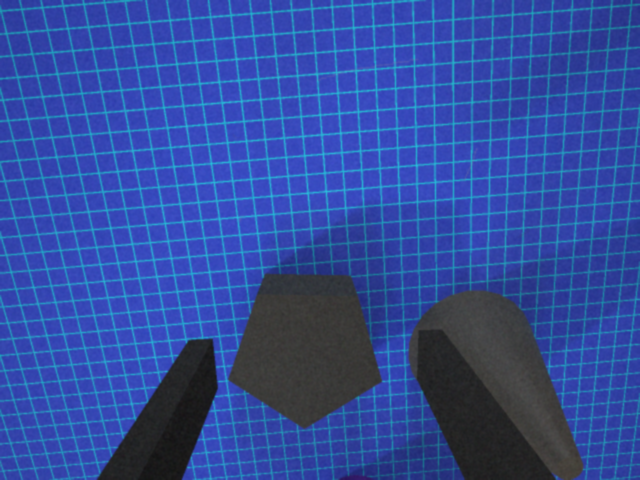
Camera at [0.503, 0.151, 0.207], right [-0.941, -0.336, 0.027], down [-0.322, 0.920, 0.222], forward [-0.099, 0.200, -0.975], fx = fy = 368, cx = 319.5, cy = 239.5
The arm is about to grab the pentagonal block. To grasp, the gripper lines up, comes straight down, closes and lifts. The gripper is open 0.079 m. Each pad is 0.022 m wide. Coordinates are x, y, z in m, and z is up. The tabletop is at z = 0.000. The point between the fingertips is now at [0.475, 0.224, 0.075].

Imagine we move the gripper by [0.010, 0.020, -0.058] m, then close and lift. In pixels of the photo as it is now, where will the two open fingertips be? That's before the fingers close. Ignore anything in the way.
[214, 330] and [356, 324]

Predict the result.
A finger hits the pentagonal block on the way in.

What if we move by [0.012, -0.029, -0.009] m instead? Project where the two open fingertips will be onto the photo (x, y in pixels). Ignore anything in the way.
[212, 278] and [410, 270]

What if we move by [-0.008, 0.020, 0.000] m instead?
[222, 408] and [415, 400]
